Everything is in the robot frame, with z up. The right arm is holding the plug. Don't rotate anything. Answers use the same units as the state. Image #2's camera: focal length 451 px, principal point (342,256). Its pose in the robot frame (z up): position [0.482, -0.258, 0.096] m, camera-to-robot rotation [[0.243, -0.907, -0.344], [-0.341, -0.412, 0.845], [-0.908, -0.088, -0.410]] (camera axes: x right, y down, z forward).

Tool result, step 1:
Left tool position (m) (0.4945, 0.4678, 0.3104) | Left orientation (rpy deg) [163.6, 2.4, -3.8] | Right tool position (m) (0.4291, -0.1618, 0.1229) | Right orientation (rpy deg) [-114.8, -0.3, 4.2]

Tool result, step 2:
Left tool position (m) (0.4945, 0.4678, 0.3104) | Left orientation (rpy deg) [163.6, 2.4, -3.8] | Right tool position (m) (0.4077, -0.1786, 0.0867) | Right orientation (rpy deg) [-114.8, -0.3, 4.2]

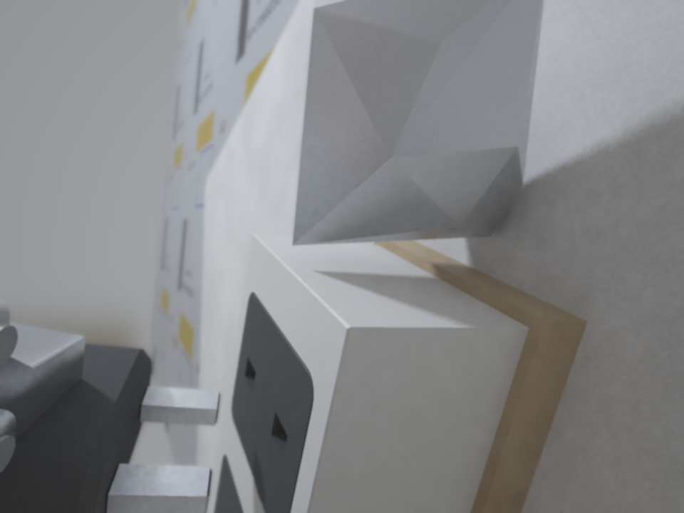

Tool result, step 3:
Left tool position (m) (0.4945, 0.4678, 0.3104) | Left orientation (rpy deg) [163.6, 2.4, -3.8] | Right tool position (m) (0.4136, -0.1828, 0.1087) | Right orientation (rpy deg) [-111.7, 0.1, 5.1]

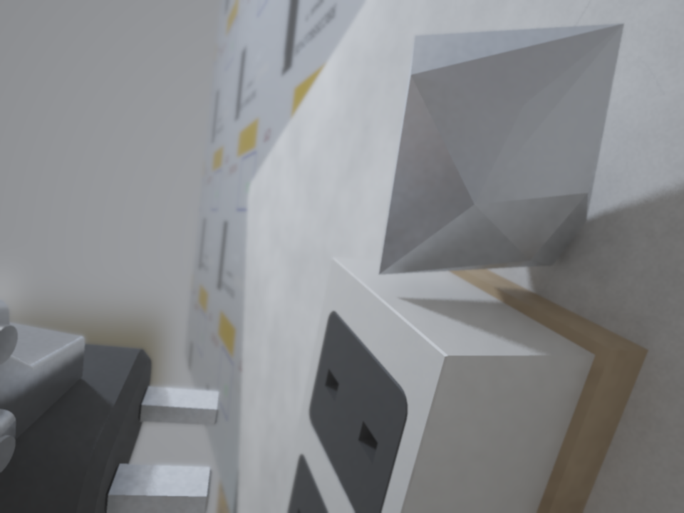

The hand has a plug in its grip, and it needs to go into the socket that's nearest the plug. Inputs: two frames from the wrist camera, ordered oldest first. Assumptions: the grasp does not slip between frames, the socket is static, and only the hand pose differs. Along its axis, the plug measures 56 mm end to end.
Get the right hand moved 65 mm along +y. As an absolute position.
(0.4136, -0.1178, 0.1087)
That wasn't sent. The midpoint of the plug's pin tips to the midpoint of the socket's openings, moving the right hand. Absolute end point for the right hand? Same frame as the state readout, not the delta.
(0.4119, -0.1742, 0.0771)
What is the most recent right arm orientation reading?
[-111.7, 0.1, 5.1]
